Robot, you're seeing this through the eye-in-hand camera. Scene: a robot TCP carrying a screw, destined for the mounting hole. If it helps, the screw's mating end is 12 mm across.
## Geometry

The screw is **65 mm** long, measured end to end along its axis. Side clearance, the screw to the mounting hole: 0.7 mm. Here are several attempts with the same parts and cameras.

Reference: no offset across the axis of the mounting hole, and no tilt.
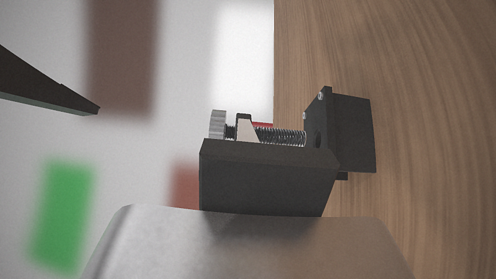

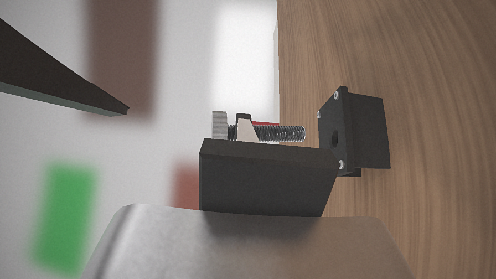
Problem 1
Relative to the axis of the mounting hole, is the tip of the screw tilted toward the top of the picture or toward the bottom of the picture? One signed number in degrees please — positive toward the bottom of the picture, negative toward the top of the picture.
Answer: -3
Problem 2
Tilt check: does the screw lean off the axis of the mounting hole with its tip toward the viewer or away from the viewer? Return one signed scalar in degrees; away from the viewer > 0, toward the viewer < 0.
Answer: 7
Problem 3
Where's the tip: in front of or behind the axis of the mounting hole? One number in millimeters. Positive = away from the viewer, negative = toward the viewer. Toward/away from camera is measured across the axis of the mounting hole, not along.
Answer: 2.8
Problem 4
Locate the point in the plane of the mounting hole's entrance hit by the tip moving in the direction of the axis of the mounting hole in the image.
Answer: [332, 136]

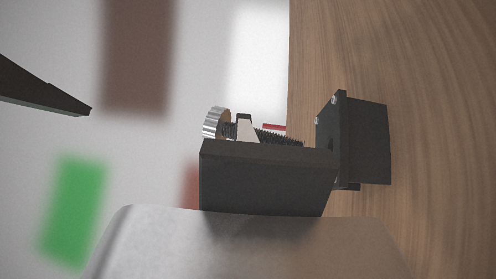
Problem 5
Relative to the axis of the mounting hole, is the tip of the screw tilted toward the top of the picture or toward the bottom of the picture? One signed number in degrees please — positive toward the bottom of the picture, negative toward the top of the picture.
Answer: 8
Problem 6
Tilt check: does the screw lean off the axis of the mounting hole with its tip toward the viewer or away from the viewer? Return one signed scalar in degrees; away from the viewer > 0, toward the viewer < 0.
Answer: -13
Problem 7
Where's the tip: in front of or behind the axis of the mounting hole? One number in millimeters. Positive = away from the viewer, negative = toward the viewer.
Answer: 0.5
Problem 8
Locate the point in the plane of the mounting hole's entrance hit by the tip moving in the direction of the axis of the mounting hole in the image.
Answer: [327, 151]

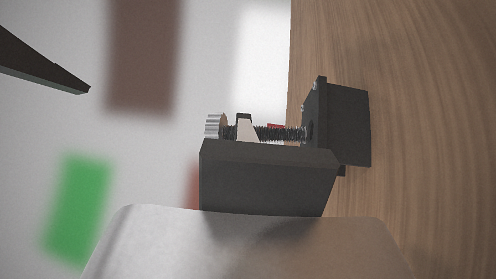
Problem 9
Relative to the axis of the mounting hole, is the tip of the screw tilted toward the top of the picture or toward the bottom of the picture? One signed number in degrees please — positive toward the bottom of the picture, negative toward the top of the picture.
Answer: -6
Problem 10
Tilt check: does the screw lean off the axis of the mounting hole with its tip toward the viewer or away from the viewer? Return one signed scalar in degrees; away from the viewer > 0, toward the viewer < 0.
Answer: -7
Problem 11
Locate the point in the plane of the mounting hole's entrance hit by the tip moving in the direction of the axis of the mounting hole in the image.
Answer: [311, 135]

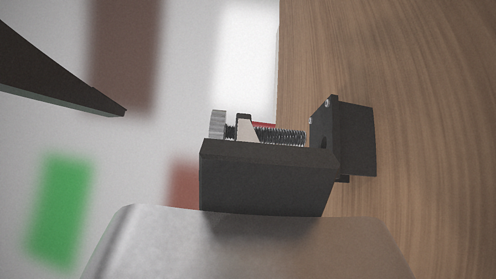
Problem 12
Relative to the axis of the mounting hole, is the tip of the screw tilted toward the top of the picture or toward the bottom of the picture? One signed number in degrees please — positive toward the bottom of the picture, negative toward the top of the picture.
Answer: -2
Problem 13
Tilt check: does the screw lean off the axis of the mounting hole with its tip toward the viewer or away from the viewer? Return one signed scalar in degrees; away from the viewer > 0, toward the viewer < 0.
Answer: 0
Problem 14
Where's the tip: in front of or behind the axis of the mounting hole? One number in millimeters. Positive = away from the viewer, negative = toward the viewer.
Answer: -9.9
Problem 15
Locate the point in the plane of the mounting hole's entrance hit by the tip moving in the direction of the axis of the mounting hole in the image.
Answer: [327, 142]

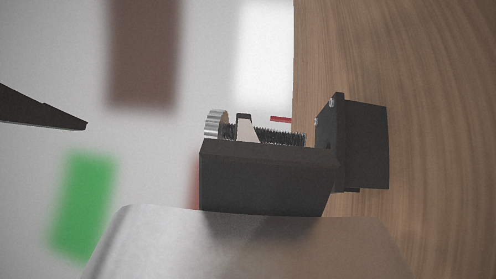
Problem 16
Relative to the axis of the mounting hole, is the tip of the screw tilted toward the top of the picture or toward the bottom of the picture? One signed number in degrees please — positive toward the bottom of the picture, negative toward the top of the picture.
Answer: 1
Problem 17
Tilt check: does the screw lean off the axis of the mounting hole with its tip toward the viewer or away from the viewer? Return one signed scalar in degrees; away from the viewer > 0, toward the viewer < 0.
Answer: -7
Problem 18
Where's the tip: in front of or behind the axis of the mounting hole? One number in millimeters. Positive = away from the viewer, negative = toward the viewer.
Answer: 4.0
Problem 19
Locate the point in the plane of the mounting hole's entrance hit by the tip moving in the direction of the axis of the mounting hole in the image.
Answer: [325, 143]

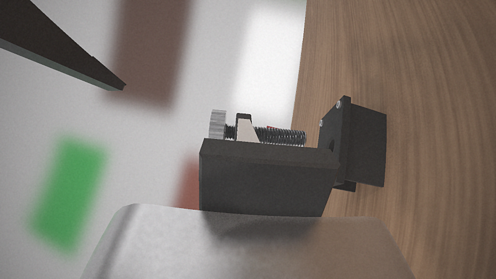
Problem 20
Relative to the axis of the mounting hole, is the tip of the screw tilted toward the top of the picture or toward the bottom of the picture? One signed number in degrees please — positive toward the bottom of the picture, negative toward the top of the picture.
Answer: -8
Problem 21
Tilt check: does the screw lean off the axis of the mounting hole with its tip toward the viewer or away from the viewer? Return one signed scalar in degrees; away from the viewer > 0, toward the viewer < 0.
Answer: 4
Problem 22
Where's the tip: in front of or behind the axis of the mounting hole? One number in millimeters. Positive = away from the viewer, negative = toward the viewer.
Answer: -0.7
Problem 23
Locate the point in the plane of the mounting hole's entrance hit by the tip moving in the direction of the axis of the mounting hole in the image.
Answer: [330, 145]

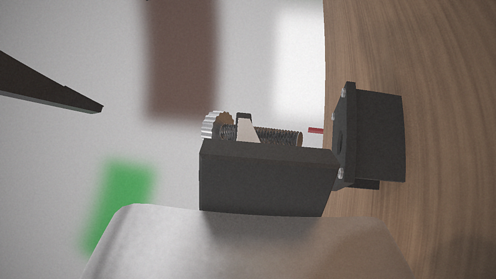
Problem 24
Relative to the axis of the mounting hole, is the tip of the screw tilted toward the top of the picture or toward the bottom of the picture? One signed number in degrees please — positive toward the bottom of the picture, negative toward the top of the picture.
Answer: 1
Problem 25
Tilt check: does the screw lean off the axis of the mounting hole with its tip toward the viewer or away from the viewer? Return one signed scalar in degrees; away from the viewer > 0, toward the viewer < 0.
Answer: -17
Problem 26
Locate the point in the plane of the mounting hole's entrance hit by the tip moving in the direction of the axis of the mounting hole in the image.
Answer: [341, 145]
